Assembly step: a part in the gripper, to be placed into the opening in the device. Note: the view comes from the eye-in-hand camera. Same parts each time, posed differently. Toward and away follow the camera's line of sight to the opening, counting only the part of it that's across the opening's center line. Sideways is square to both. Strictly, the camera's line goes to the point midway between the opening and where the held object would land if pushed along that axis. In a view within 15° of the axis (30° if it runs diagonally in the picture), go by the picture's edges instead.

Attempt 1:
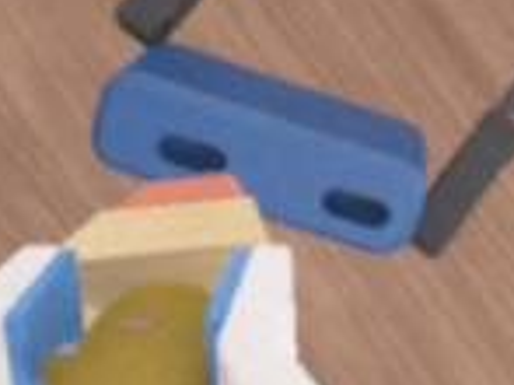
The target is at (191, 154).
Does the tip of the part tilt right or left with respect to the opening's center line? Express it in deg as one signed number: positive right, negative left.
-6

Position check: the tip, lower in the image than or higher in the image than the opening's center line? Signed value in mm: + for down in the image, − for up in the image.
-2.0

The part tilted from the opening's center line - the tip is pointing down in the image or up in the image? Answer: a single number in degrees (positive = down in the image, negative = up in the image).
-1

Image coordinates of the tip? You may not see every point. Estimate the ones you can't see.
(197, 188)

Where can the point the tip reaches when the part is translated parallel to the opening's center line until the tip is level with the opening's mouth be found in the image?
(225, 143)

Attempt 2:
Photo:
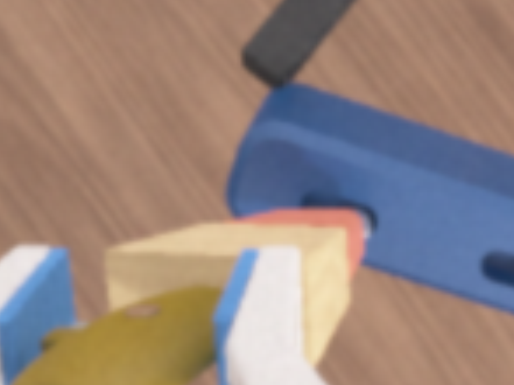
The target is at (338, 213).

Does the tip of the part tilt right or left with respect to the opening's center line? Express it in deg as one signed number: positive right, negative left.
18

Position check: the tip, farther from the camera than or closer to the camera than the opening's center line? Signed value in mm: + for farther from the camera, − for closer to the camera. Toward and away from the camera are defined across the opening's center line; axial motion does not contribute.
0.0

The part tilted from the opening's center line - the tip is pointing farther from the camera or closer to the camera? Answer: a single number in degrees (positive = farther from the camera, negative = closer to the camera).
2

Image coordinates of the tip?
(334, 224)

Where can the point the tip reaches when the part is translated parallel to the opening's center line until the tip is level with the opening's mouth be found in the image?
(337, 213)

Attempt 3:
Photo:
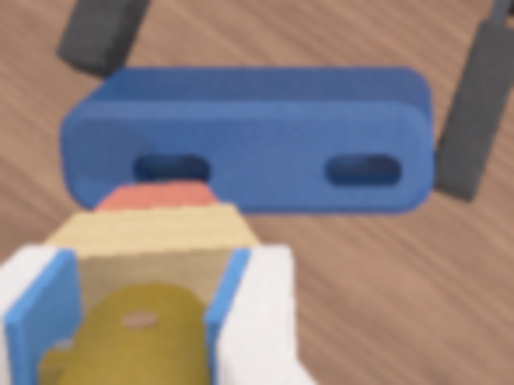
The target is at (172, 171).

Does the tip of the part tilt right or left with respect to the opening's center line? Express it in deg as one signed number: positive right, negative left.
-11

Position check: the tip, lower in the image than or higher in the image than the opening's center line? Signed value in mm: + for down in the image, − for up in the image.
1.7

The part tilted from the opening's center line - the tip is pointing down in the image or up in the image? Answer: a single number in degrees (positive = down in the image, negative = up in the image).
1

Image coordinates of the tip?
(164, 195)

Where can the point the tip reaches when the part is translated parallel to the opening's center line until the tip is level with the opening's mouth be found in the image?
(173, 181)

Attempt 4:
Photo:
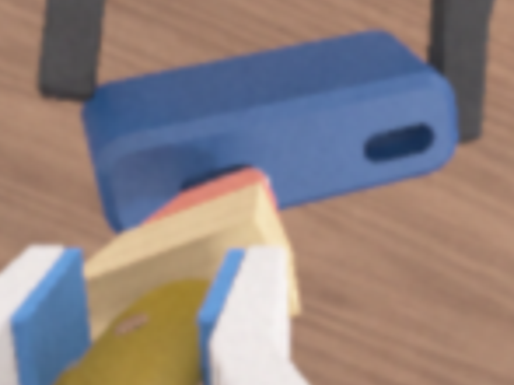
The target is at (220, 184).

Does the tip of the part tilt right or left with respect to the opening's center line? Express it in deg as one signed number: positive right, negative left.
17

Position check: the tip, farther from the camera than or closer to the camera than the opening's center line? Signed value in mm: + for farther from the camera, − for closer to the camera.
-0.9

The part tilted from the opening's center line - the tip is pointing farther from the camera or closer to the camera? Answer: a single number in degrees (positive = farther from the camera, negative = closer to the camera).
13

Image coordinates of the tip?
(232, 189)

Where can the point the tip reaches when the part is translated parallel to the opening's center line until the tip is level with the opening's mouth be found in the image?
(225, 176)

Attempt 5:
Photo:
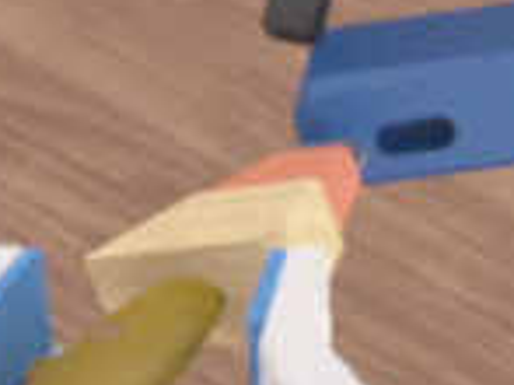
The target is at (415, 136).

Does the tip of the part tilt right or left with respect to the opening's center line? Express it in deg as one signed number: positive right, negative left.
21

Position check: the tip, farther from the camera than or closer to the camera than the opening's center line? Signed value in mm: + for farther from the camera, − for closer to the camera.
2.5

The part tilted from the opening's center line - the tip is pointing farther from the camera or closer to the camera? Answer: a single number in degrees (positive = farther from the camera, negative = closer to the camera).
-5

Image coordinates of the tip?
(333, 154)

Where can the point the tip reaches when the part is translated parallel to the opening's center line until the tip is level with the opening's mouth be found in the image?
(335, 143)

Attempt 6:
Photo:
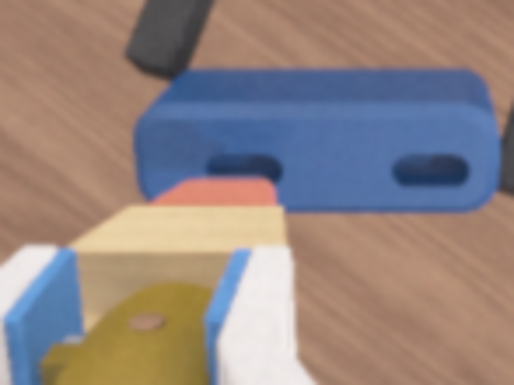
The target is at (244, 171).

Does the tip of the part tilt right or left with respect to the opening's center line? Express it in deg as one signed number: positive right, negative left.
0

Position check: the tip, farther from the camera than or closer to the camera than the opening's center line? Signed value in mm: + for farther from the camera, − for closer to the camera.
0.0

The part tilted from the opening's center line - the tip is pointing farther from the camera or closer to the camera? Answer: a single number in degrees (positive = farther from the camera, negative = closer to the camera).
0

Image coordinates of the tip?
(234, 189)

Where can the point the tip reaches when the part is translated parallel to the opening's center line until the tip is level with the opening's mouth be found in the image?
(244, 171)

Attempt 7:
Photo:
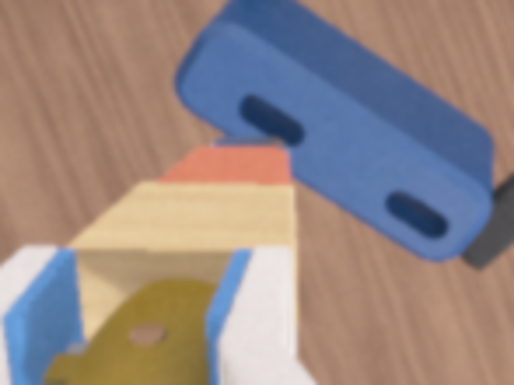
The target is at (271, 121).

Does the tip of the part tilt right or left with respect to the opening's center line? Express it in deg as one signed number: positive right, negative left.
-2

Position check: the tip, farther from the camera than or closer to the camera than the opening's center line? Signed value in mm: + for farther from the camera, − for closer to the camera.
-4.2

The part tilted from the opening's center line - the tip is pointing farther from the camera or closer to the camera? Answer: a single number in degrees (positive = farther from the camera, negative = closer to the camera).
0

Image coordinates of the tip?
(250, 151)

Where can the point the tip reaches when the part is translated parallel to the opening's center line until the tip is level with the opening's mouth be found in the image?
(278, 100)

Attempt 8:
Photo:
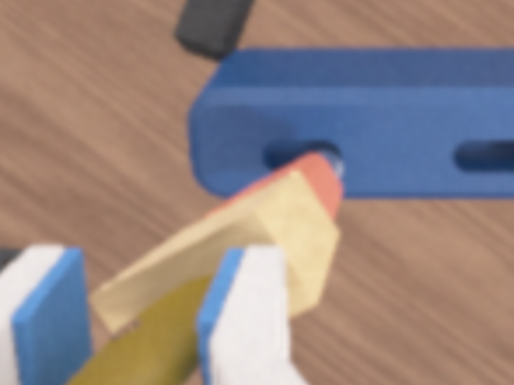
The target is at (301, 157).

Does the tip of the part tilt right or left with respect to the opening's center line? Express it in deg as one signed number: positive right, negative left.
12

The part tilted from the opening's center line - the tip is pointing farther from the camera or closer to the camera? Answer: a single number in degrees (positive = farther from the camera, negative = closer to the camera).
-5

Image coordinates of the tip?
(309, 175)

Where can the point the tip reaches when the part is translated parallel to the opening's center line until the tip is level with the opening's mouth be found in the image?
(313, 159)
